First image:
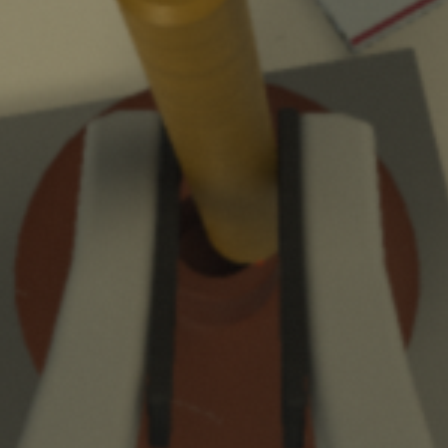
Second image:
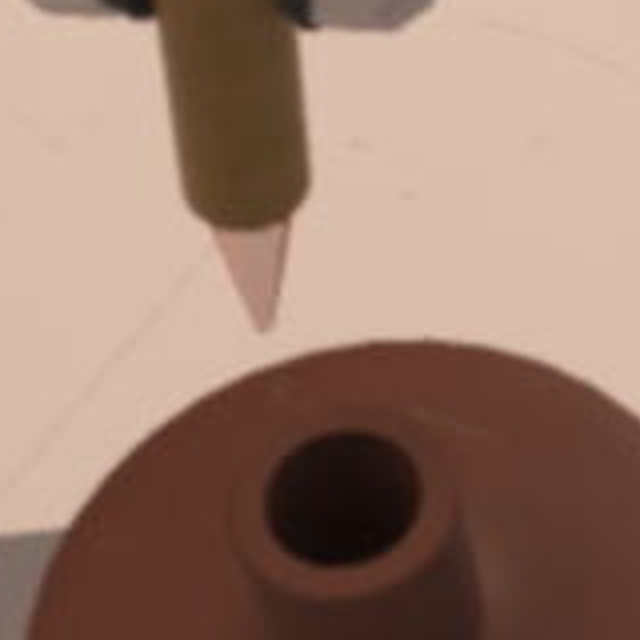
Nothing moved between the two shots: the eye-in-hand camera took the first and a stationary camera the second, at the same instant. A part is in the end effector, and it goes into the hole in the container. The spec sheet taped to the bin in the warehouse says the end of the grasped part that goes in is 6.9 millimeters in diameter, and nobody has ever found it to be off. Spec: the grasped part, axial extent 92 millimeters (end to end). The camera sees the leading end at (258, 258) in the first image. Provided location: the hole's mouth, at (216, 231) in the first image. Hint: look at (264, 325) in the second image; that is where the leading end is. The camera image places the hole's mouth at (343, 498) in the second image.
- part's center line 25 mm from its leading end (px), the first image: (243, 206)
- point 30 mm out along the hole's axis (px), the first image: (216, 167)
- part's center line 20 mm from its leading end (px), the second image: (244, 164)
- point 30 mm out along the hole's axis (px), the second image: (282, 270)
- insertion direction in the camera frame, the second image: [0.03, 0.60, 0.80]
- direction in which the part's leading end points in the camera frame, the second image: [-0.05, 0.60, 0.80]
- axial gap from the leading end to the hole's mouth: 13.1 mm
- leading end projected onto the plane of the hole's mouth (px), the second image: (290, 421)
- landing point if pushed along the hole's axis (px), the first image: (256, 281)
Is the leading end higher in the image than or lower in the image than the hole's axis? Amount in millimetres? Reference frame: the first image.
lower, 6.4 mm
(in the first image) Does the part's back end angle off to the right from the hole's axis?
no
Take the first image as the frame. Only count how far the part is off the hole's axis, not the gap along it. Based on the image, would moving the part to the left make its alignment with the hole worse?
No
